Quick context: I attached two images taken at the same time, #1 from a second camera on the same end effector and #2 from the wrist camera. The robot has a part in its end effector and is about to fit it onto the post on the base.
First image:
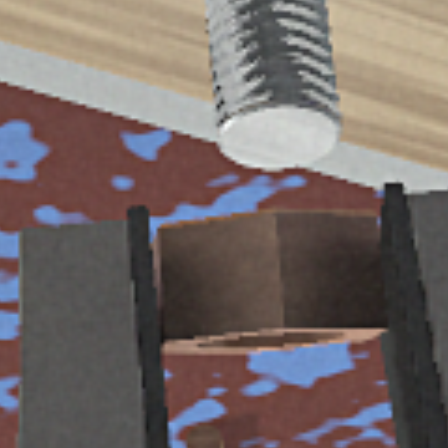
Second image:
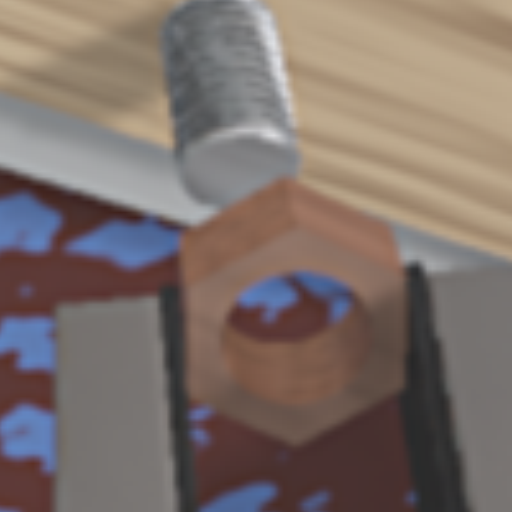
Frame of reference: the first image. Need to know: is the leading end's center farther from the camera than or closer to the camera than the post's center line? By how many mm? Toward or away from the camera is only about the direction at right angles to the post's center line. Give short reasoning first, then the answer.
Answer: The first image: leading end at (261, 225), post at (279, 138)
The second image: leading end at (283, 281), post at (240, 172)
Let g be the gap along the axis, d the offset away from the first image's camera, and s the offset to the right in the first image
s ≈ -1.6 mm
In the first image it looks 5.0 mm out along the axis: 0.85 g + 0.53 d = 5.0
In the second image it looks 6.9 mm out along the axis: 0.76 g - 0.65 d - 0.01 s = 6.9
Solving: g = 7.2 mm, d = -2.1 mm
Final answer: Closer, 2.1 mm
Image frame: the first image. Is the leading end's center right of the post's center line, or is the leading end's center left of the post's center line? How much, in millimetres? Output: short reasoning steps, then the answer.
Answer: Leading end at (261, 225), post at (279, 138)
Gap along the axis ≈ 7.2 mm
Pushed straight on, it lands at (251, 122)
Its miss has a component of 26.3 px left
Scale that way ≈ 16.31 px/mm
Offset = 26.3 / 16.31 = 1.6 mm
Final answer: Left, 1.6 mm
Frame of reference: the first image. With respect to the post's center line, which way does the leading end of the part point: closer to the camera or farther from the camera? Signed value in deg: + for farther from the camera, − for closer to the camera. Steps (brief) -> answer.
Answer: If it were straight, the part would be seen about 60° from end-on
It's seen about 82° from end-on
Its rear end leans 82 - 60 = 22° farther from the camera, so its leading end points closer to the camera
Final answer: -22
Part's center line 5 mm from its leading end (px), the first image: (268, 310)
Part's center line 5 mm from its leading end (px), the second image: (293, 323)
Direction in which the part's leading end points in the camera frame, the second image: [-0.06, -0.42, 0.91]
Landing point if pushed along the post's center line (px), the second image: (268, 191)
